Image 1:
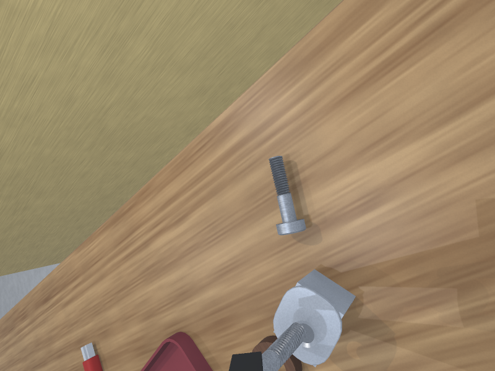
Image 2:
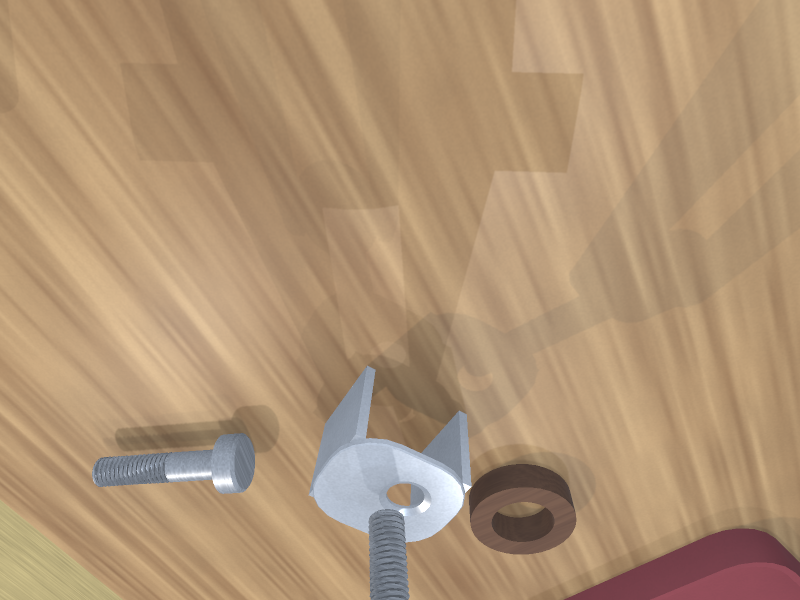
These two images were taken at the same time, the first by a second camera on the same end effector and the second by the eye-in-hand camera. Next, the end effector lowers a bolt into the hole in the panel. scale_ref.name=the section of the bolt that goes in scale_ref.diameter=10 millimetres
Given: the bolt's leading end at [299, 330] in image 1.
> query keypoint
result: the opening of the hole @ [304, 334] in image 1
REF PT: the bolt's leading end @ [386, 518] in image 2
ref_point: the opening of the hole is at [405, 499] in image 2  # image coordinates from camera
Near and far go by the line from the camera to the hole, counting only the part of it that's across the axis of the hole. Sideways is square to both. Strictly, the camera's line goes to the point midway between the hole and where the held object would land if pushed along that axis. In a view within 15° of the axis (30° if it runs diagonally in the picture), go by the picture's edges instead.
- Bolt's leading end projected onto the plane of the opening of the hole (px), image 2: [388, 498]
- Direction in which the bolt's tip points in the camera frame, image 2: [-0.06, -0.63, 0.78]
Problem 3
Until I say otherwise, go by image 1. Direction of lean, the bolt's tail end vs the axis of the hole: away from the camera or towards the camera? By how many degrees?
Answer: 9 deg away
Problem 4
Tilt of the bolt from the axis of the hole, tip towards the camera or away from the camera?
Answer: Towards
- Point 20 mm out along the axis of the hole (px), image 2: [401, 564]
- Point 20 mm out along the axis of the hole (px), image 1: [289, 352]
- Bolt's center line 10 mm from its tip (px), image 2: [387, 553]
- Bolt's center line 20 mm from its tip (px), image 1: [279, 352]
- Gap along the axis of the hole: 6.6 mm
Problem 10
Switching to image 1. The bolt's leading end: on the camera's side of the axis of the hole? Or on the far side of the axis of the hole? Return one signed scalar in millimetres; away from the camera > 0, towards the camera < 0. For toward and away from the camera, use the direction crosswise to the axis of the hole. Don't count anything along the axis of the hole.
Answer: -3.7
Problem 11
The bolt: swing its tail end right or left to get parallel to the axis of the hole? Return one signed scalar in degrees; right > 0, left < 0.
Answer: 1
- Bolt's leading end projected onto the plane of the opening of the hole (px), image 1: [303, 325]
